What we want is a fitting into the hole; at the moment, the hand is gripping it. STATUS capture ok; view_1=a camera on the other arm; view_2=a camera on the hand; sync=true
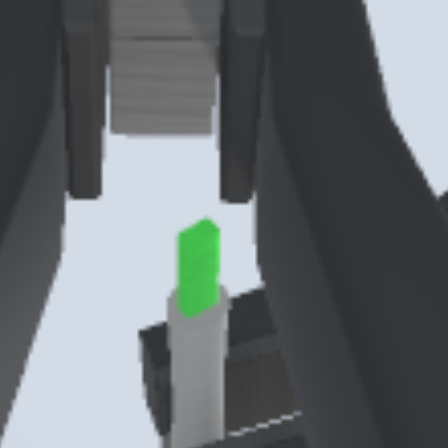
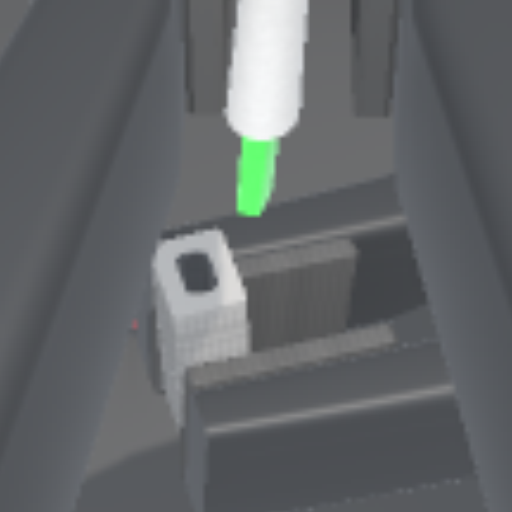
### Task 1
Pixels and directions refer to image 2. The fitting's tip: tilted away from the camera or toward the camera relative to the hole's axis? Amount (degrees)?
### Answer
away, 1°
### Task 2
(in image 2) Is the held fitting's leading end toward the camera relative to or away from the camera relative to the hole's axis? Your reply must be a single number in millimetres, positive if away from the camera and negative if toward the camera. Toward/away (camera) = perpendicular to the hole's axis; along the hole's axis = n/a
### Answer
-2
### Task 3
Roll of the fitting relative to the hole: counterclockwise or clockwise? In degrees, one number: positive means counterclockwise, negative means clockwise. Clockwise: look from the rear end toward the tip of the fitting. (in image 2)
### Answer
-37
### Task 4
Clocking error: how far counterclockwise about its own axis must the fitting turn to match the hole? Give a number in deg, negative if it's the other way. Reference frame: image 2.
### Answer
37
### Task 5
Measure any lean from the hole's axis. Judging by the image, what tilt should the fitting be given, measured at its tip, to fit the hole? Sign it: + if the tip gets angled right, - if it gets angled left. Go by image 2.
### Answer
4°
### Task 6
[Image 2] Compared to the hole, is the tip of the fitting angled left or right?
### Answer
Left.
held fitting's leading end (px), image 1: (198, 232)
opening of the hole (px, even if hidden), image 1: (162, 105)
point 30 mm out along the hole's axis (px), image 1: (158, 287)
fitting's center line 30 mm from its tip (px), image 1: (198, 401)
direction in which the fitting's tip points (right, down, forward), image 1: [0.00, -0.74, -0.67]
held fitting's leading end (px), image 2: (254, 199)
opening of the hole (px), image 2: (197, 272)
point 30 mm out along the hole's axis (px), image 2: (181, 40)
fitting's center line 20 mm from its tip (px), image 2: (270, 33)
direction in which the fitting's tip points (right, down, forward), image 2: [-0.10, 0.75, 0.65]
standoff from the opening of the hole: 13 mm
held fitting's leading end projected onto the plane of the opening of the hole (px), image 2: (256, 289)
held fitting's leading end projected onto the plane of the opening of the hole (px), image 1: (203, 147)
